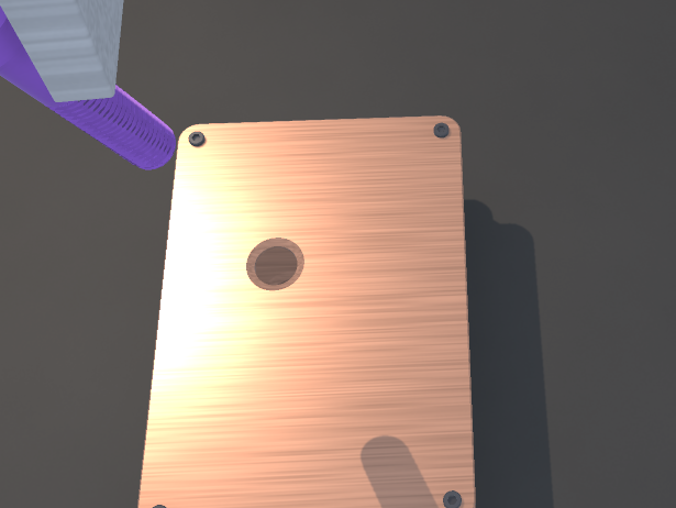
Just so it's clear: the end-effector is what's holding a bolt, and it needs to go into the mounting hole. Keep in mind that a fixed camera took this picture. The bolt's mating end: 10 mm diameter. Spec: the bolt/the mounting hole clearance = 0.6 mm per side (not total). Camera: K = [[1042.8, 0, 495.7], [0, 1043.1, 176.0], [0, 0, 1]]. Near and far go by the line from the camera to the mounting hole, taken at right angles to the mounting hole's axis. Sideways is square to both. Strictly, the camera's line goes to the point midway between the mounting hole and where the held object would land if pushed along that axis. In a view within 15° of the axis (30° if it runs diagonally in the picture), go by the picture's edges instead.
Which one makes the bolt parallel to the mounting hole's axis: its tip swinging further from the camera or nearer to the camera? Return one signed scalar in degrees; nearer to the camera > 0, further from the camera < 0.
7
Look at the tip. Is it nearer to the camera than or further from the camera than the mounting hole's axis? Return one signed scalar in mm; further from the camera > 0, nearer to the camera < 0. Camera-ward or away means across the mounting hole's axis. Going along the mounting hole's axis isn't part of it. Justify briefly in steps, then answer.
Tip at (152, 146), mounting hole at (275, 263)
Gap along the axis ≈ 77.9 mm
Pushed straight in, it lands at (234, 298)
Its miss has a component of 13.5 px nearer to the camera
Scale that way ≈ 3.46 px/mm
Offset = 13.5 / 3.46 = 3.9 mm
Final answer: -3.9
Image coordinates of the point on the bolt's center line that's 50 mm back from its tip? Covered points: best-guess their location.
(8, 41)
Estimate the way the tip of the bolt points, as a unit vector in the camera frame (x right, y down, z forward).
[0.11, 0.28, 0.95]
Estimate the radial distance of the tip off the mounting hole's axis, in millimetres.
13.6 mm
